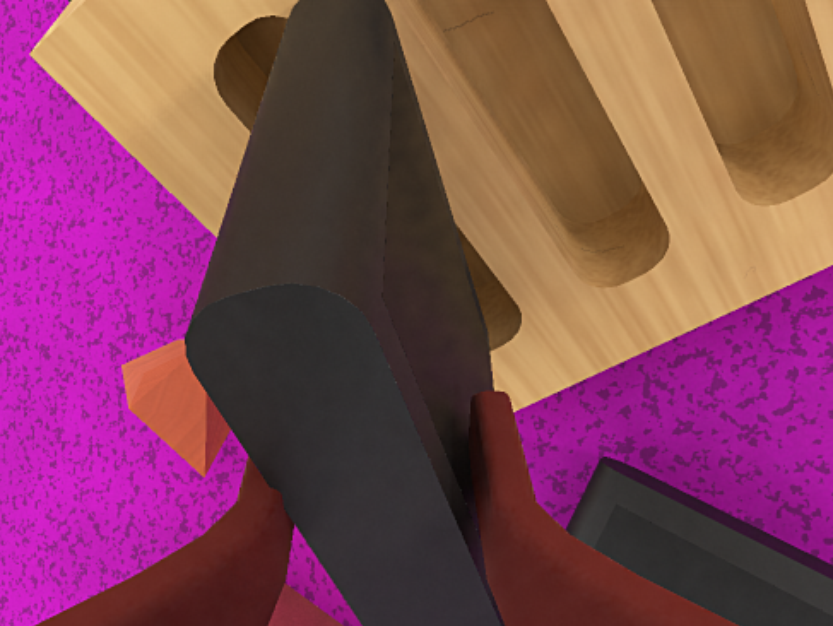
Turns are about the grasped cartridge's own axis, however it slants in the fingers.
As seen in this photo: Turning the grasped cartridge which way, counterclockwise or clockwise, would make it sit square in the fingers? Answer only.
clockwise
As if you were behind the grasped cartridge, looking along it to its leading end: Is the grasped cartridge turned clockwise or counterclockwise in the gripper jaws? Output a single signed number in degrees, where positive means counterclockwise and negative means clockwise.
18
